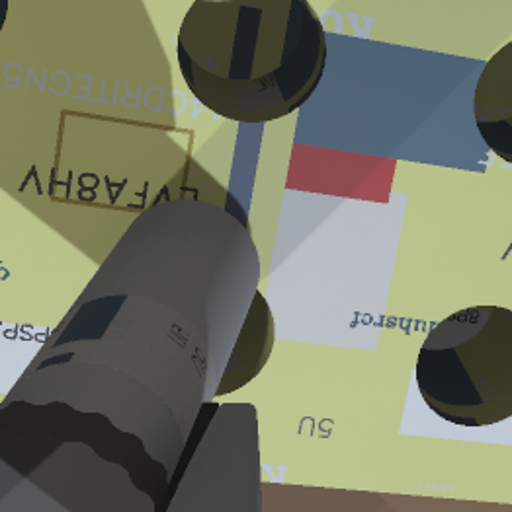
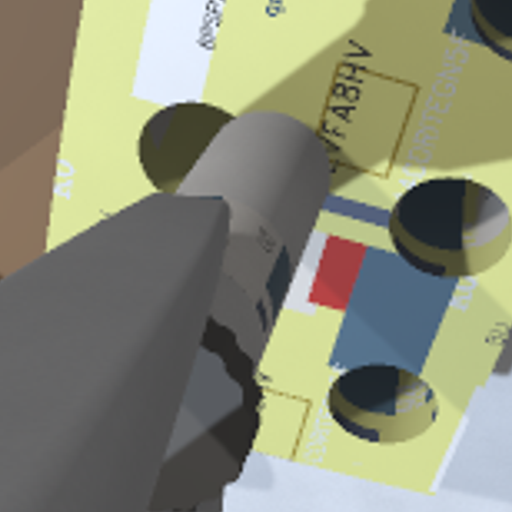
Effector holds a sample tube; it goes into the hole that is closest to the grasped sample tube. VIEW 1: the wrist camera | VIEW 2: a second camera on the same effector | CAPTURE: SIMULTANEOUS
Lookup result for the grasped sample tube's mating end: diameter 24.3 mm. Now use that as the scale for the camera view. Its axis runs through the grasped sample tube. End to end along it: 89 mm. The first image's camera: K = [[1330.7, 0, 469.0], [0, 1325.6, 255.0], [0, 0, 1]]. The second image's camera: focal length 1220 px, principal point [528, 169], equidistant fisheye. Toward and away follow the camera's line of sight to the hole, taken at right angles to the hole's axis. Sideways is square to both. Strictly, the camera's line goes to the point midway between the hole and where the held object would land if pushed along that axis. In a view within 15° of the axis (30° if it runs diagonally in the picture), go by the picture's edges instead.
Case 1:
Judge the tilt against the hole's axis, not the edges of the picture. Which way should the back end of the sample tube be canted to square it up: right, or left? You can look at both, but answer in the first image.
It should be canted right.
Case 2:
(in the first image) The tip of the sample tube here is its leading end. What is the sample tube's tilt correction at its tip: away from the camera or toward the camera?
The tip needs 2° away from the camera.
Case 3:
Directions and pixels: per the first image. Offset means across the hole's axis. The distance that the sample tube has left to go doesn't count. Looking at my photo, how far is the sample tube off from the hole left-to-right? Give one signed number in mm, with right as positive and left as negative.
-1.5 mm
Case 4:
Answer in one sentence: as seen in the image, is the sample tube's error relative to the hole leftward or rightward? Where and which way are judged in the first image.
Its error is leftward.
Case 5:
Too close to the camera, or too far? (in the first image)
Too close.
